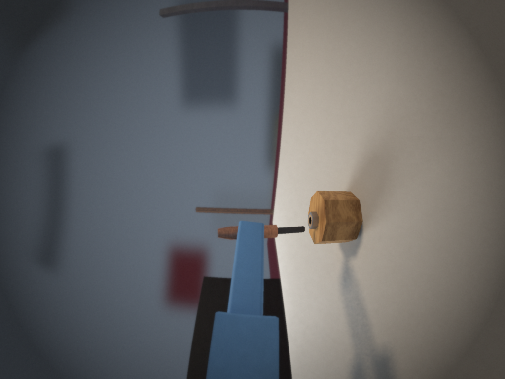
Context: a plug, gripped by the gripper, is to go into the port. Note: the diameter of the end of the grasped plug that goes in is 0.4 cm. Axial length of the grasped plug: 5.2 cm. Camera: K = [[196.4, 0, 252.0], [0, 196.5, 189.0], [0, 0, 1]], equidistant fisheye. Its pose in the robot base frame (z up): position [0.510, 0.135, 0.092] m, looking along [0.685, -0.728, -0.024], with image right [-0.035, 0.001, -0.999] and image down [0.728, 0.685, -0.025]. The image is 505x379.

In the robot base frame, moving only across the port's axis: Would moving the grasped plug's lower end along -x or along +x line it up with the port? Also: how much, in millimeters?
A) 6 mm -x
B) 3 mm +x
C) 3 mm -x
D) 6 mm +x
A

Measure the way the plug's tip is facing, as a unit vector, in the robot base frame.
[0.04, -0.10, -0.99]

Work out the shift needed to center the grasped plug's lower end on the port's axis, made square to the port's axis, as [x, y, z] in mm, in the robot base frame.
[-5.6, -2.4, 0.0]

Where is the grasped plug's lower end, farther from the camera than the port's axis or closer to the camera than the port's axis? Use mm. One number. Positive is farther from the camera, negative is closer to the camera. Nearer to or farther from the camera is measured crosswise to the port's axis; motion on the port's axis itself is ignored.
3

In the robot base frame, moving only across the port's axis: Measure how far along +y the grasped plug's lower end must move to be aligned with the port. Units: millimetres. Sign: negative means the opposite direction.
-2

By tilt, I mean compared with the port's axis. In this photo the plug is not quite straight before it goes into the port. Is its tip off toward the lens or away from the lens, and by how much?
Away from the lens, 5.4°

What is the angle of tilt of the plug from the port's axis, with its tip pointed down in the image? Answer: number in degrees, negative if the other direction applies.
-3.3

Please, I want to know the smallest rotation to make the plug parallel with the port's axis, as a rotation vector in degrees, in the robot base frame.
[6, 2, 0]

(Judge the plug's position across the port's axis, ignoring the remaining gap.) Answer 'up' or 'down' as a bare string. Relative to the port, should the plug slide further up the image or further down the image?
up

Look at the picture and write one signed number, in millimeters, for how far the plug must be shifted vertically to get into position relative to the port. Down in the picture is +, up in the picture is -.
-5 mm

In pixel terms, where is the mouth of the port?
[310, 220]

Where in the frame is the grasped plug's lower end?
[304, 229]

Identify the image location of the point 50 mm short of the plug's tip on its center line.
[222, 233]

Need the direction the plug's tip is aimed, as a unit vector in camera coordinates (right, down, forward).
[0.99, -0.01, 0.13]

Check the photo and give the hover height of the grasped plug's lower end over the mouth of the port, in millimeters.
3 mm

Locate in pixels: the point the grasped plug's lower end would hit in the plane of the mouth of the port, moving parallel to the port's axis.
[308, 229]

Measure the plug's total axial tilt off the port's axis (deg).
6.3 degrees
